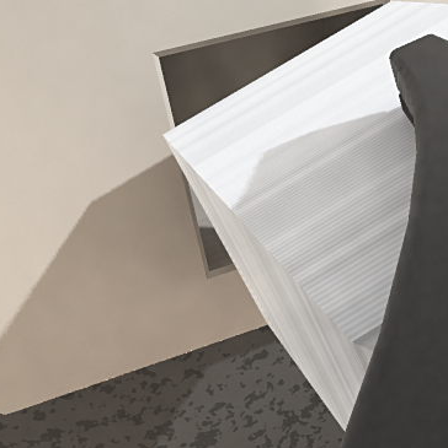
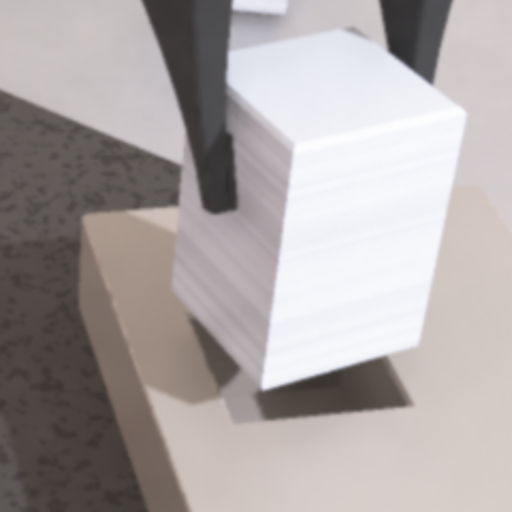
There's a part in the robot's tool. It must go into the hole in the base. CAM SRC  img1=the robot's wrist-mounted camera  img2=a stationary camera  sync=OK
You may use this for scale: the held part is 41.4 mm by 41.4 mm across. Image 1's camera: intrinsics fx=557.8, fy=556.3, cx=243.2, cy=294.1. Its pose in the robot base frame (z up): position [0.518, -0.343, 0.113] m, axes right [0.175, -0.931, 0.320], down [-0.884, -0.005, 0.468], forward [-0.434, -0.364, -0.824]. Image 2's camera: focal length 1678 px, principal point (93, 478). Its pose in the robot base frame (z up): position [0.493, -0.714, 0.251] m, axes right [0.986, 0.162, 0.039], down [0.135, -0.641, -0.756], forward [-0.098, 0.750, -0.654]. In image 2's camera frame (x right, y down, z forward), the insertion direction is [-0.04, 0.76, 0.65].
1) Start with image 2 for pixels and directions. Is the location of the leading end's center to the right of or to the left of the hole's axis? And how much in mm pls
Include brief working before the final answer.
Leading end at (292, 321), hole at (296, 358)
Gap along the axis ≈ 11.1 mm
Pushed straight in, it lands at (286, 359)
Its miss has a component of 9.6 px to the left
Scale that way ≈ 4.26 px/mm
Offset = 9.6 / 4.26 = 2.3 mm
So: 2.3 mm left
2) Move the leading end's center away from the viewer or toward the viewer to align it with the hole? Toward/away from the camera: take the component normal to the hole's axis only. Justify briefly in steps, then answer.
Image 2: leading end at (292, 321), hole at (296, 358)
Image 1: leading end at (318, 177), hole at (292, 148)
Let g be the gap along the axis, d the offset away from image 2's camera, and s the offset to the right in image 2
s ≈ -2.3 mm
In image 2 it looks 8.4 mm out along the axis: 0.81 g + 0.59 d = 8.4
In image 1 it looks 6.8 mm out along the axis: 0.46 g - 0.82 d - 0.33 s = 6.8
Solving: g = 11.2 mm, d = -1.1 mm
So: away
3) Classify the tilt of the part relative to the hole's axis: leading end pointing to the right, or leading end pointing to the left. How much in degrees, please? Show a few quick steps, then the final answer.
Leading end at (292, 321)
50 mm back along its center line: (319, 130)
If it were straight, that would be at (319, 129)
The difference has a component of 0.8 px to the right
At about 4.74 px/mm, that's 0.8 / 4.74 = 0.2 mm
Its tail end leans asin(0.2 / 50) = 0° that way
So: 0°
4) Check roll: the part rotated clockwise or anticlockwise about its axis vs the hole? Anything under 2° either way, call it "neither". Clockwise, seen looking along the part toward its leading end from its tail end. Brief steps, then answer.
Across its leading end, its midline runs from (219, 341) to (362, 302)
Matched to the hole, that would run from (210, 328) to (371, 314)
So it's rolled about 15° anticlockwise
So: anticlockwise
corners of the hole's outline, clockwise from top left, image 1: (159, 57), (385, 4), (391, 215), (210, 273)
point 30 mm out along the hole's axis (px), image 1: (372, 199)
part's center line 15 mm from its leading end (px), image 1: (361, 205)
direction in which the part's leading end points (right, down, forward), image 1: [-0.33, -0.47, 0.82]
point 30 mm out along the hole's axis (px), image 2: (312, 251)
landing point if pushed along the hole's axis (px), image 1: (294, 160)
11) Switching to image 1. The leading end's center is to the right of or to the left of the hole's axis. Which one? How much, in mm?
0.6 mm right
